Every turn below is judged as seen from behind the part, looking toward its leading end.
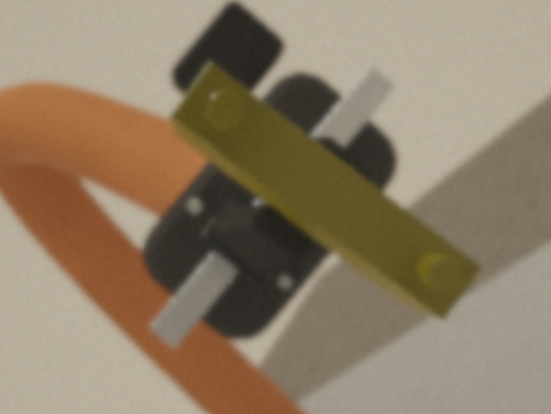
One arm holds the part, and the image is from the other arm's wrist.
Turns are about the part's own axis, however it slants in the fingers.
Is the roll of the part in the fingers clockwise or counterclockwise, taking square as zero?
Clockwise

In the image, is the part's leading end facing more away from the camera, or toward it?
Toward

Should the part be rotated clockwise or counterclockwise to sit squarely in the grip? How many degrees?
Counterclockwise, 4 deg
